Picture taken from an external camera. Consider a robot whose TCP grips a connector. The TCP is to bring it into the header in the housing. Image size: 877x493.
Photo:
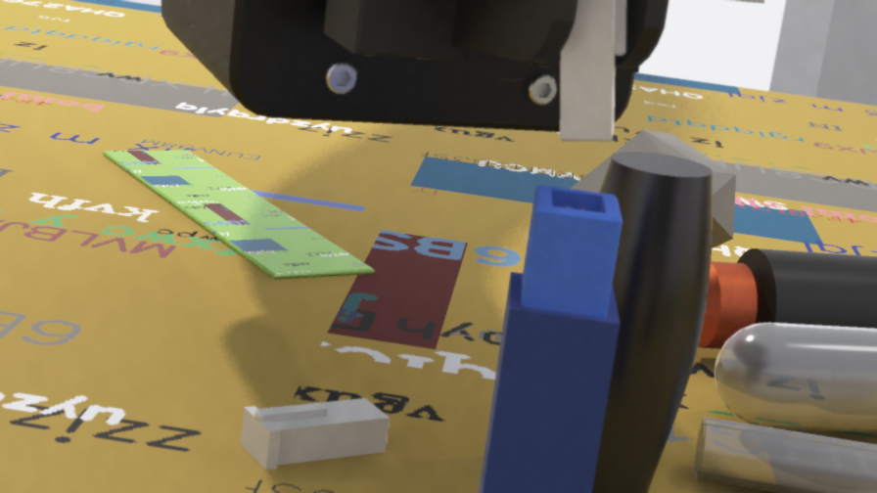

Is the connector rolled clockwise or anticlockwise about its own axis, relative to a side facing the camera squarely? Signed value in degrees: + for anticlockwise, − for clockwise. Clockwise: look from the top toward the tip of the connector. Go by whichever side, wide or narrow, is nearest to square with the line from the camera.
-3

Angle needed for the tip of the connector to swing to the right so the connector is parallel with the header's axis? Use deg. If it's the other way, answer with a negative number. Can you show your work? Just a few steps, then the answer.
Tip at (587,136)
10 mm back along its center line: (588,58)
If it were straight, that would be at (599,60)
The difference has a component of 11.0 px to the left
At about 7.87 px/mm, that's 11.0 / 7.87 = 1.4 mm
Its top leans asin(1.4 / 10) = 8° that way, so its tip points to the right
So: -8

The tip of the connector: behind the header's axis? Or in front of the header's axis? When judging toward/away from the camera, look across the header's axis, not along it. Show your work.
Tip at (587,136), header at (578,200)
Gap along the axis ≈ 9.1 mm
Pushed straight in, it lands at (576,204)
Its miss has a component of 3.4 px toward the viewer
Scale that way ≈ 1.78 px/mm
Offset = 3.4 / 1.78 = 1.9 mm
So: In front
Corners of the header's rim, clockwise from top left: (551,189), (602,196), (606,213), (552,206)
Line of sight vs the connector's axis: 81 degrees
